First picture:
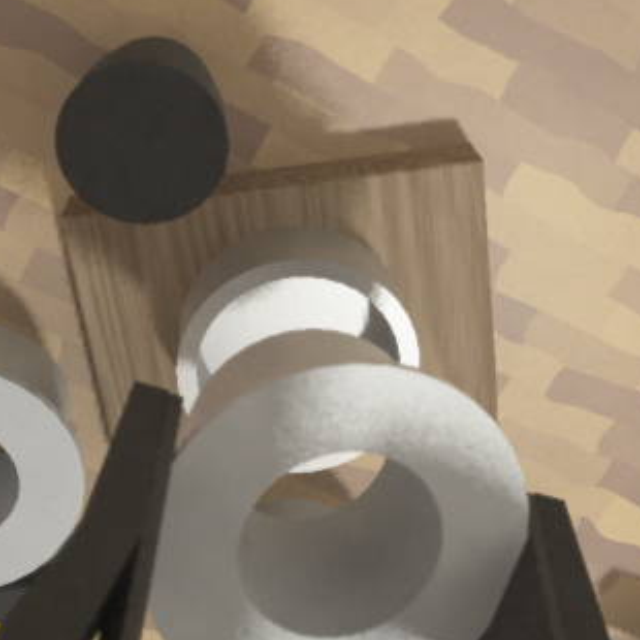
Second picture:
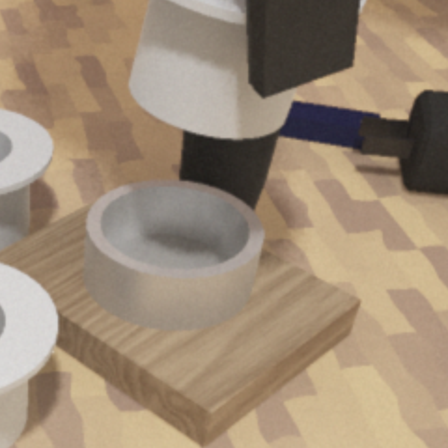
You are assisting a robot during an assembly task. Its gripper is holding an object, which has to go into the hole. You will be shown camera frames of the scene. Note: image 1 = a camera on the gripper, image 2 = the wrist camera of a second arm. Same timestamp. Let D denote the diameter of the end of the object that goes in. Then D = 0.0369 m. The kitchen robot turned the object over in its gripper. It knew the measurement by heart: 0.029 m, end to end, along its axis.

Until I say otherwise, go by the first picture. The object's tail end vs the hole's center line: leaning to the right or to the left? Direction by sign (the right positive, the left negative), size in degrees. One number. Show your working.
Leading end at [305, 441]
20 mm back along its center line: [329, 511]
If it were straight, that would be at [315, 525]
The difference has a component of 15.6 px to the right
At about 7.47 px/mm, that's 15.6 / 7.47 = 2.1 mm
Its tail end leans asin(2.1 / 20) = 6° that way, so its leading end points to the left
=> 6
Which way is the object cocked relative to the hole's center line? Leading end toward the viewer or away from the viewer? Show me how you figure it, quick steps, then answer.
Leading end at [305, 441]
20 mm back along its center line: [329, 511]
If it were straight, that would be at [315, 525]
The difference has a component of 10.9 px toward the viewer
At about 6.13 px/mm, that's 10.9 / 6.13 = 1.8 mm
Its tail end leans asin(1.8 / 20) = 5° that way, so its leading end points away from the viewer
=> Away
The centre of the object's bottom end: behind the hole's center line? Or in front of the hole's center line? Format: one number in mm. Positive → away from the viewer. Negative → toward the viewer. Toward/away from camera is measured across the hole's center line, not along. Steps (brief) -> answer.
The first picture: leading end at [305, 441], hole at [299, 370]
The second picture: leading end at [207, 97], hole at [174, 225]
Let g be the gap along the axis, d the offset away from the first picture's camera, and s the offset to the right in the first picture
s ≈ -0.5 mm
In the first picture it looks 10.8 mm out along the axis: 0.5 g + 0.87 d = 10.8
In the second picture it looks 29.7 mm out along the axis: 0.84 g - 0.44 d - 0.32 s = 29.7
Solving: g = 32.0 mm, d = -6.0 mm
=> -6.0
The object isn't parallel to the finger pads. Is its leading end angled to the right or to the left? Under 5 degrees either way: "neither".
neither
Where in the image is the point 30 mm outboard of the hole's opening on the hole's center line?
[311, 465]
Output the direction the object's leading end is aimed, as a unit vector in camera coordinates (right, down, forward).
[-0.22, -0.26, 0.94]
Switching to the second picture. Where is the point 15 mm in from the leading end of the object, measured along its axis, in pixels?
[226, 33]
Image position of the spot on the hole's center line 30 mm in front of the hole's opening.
[190, 114]
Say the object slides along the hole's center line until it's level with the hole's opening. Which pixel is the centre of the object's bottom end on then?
[188, 216]
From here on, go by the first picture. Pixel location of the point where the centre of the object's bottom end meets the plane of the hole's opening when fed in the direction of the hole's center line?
[293, 342]
